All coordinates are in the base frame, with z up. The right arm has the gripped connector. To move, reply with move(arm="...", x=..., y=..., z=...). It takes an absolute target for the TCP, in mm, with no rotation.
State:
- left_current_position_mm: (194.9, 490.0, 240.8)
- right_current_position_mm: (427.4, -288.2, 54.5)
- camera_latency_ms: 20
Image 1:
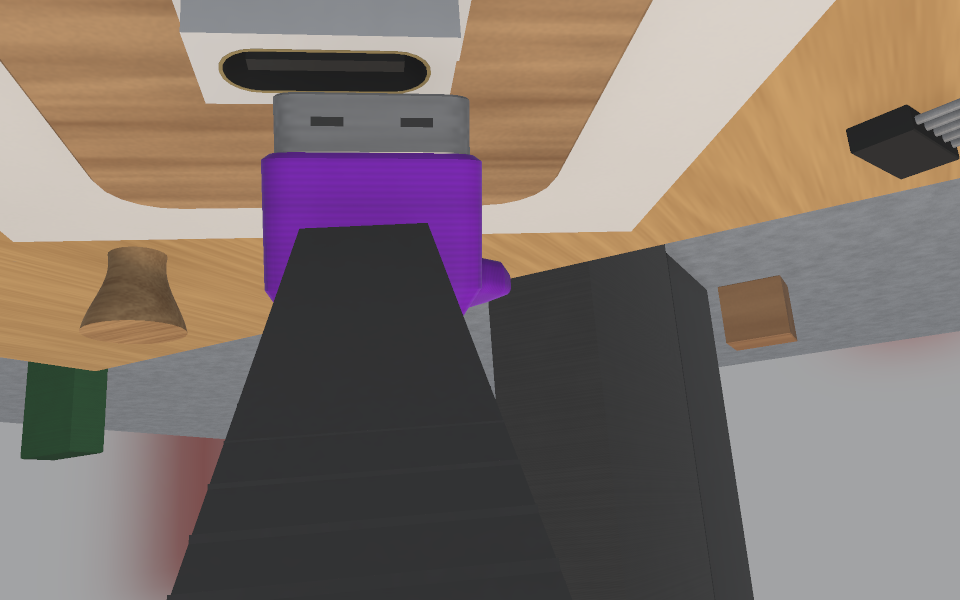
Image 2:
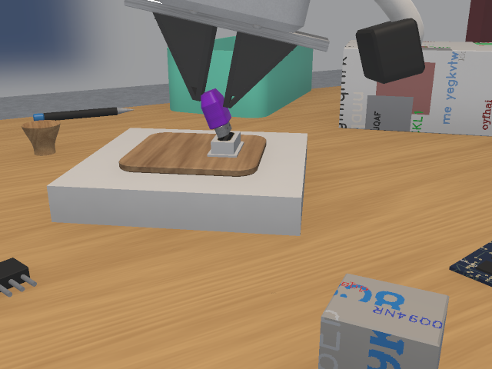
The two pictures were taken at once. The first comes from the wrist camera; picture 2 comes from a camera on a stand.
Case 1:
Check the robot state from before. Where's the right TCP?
(427.4, -288.2, 54.5)
